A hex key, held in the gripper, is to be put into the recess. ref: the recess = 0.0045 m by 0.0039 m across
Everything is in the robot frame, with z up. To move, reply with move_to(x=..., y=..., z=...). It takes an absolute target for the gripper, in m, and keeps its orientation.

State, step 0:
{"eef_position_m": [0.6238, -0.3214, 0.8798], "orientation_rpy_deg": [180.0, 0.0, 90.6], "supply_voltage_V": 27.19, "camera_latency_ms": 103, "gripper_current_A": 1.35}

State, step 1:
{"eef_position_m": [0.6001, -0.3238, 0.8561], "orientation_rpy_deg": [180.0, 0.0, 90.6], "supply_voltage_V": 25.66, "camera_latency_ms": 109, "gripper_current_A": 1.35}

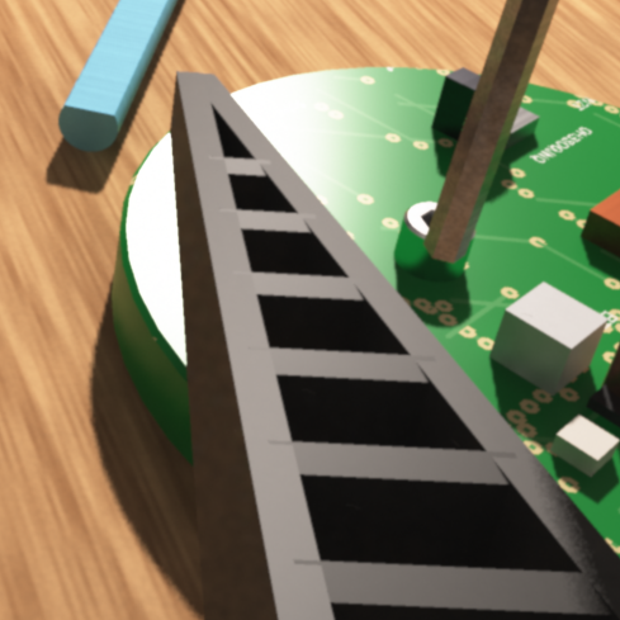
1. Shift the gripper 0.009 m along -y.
move_to(x=0.6001, y=-0.3328, z=0.8561)

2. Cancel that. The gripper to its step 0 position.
move_to(x=0.6238, y=-0.3214, z=0.8798)
